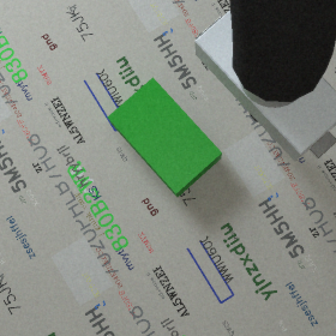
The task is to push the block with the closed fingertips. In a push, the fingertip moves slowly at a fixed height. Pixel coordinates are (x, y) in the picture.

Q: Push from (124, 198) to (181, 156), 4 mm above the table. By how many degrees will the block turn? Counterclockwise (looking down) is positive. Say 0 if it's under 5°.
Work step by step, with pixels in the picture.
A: In the picture, it goes mostly right.
The center of mass is at (165, 138).
The push's line passes below the center of mass.
Pushing right, below the center of mass, turns it counterclockwise.
Answer: 21
